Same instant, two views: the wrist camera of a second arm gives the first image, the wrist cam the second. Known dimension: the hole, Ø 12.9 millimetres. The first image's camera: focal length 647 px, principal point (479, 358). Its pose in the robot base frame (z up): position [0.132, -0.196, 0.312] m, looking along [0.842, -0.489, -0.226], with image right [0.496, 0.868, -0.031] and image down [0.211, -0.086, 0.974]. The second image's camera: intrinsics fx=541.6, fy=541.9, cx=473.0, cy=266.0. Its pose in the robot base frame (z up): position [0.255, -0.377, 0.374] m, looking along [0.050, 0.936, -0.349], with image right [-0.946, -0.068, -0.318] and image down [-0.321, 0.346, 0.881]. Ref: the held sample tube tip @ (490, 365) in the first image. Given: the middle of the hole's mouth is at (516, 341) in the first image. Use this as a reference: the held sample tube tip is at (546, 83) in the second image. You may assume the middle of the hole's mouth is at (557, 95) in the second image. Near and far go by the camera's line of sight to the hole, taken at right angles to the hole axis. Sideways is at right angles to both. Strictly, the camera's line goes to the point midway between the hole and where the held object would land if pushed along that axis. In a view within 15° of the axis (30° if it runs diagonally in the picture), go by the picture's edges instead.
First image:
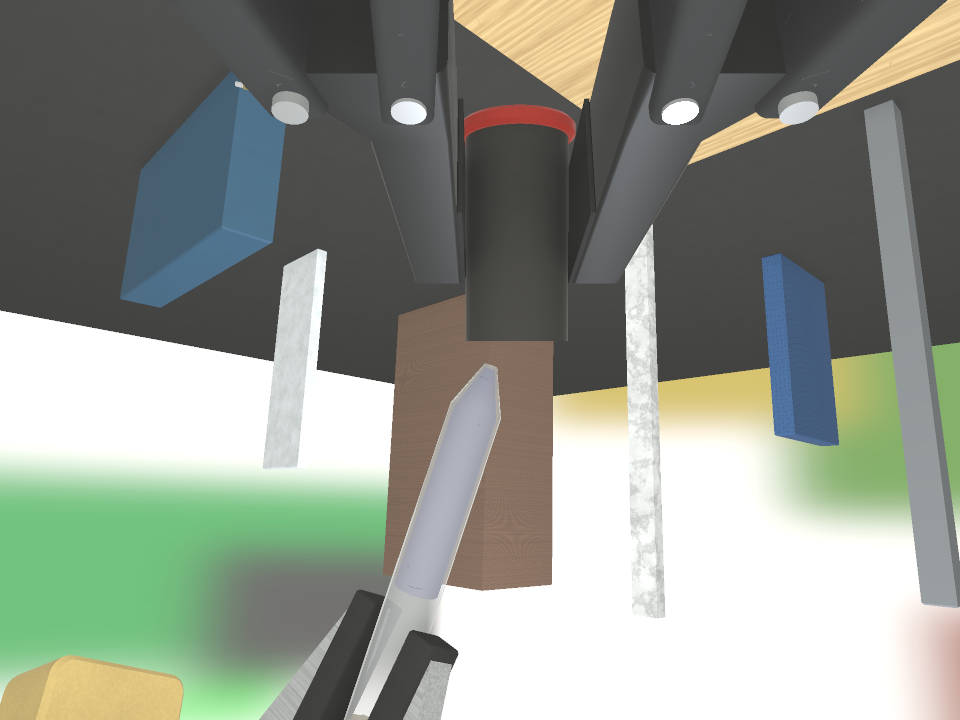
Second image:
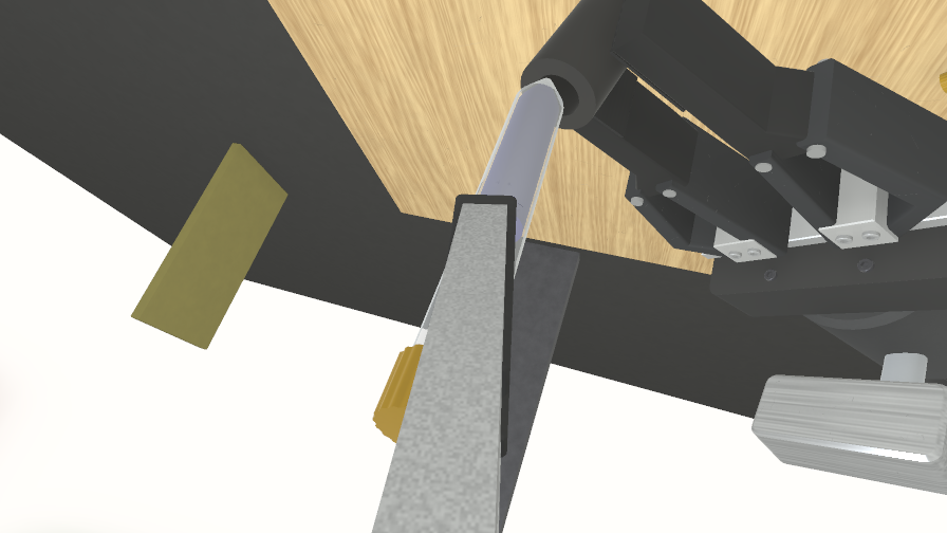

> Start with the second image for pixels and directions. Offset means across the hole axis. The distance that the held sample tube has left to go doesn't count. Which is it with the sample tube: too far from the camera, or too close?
Too close to the camera, 7 mm.

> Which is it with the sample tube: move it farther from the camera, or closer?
Move it farther from the camera, 7 mm.

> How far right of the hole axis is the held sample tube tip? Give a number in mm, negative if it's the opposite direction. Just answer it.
-4

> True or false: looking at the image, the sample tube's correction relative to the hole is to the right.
True

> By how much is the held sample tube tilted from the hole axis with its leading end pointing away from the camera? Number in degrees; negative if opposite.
17

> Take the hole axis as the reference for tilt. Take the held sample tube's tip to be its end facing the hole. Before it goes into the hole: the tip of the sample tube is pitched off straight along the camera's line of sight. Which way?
Away from the lens

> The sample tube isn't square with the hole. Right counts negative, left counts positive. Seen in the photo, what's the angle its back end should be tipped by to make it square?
10°

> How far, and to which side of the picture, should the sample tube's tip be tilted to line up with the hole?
10° to the right
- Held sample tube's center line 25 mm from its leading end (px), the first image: (456, 469)
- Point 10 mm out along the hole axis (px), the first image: (516, 386)
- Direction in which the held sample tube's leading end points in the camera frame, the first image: [0.32, -0.95, 0.07]
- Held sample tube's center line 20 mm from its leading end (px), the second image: (530, 128)
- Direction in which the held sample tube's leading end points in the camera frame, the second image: [0.27, -0.73, 0.64]
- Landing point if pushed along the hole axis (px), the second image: (556, 70)
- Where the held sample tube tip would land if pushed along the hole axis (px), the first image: (490, 341)

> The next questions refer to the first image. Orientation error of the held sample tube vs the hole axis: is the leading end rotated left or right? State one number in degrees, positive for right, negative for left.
18

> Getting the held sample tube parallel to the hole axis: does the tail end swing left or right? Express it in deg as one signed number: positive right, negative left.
18

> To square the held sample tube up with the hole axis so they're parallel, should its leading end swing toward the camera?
Yes

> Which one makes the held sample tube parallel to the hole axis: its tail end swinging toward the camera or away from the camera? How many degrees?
6° away
